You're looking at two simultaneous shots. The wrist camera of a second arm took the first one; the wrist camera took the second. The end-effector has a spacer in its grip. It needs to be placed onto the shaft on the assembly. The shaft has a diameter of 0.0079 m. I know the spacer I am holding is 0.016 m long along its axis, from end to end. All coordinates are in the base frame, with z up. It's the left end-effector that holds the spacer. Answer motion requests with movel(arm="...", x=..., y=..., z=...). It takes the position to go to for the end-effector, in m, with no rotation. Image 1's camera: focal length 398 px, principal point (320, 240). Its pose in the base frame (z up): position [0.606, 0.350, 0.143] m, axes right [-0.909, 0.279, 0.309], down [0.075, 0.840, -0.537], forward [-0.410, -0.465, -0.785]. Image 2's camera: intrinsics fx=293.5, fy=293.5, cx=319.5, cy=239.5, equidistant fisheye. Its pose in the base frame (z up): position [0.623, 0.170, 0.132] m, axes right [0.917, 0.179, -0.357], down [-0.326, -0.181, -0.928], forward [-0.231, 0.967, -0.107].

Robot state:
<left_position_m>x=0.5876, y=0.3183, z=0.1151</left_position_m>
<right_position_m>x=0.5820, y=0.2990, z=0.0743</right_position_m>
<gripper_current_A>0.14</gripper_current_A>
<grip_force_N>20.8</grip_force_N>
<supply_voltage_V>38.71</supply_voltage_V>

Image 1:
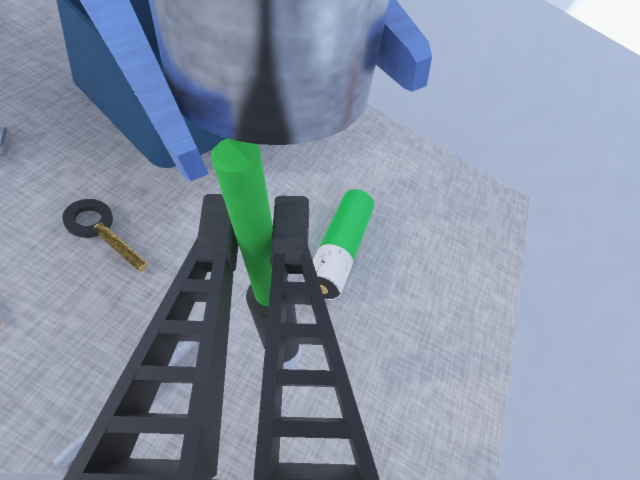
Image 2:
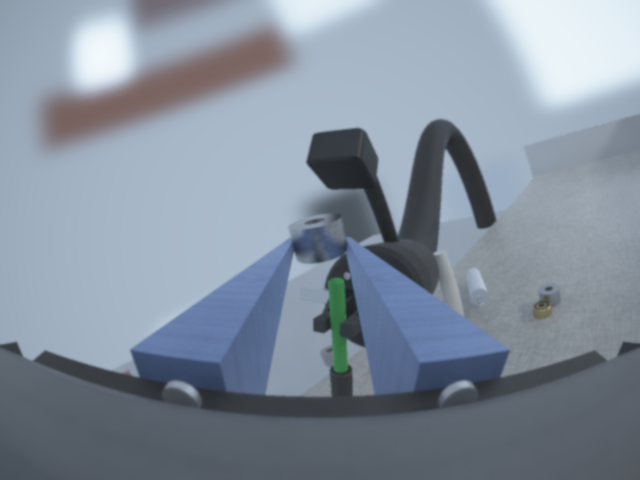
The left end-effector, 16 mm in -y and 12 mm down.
movel(arm="left", x=0.5876, y=0.3023, z=0.1031)
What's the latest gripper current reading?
0.14 A
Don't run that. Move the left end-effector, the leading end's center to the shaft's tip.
movel(arm="left", x=0.5899, y=0.3161, z=0.1007)
